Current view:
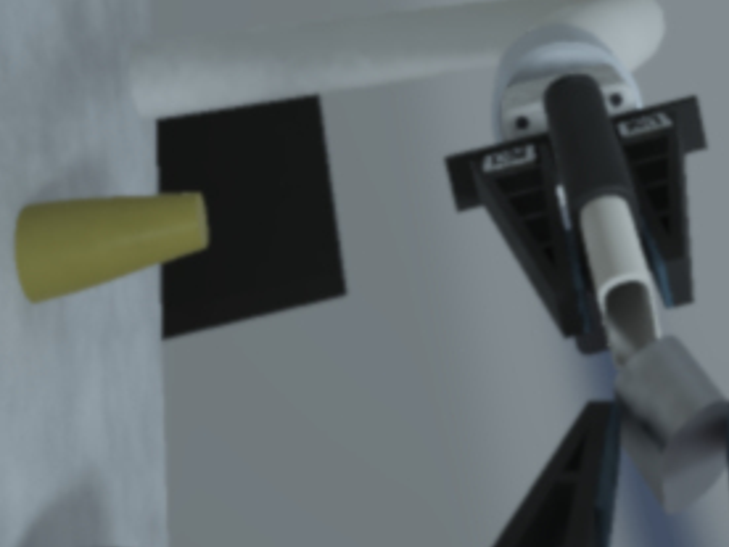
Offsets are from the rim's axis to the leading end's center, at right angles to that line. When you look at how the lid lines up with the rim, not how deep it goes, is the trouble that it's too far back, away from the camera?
Yes

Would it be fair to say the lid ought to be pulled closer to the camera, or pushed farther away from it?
pulled

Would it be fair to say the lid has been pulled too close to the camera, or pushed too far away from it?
pushed

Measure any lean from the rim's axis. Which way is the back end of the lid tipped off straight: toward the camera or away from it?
The back end is tipped away from the camera.

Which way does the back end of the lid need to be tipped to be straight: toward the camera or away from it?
The back end needs to be tipped toward the camera.

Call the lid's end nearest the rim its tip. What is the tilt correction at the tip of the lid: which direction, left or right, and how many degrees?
Right, 20°

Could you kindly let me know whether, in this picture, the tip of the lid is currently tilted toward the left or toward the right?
The tip is tilted toward the left.

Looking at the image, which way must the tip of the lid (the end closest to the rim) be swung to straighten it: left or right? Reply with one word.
right
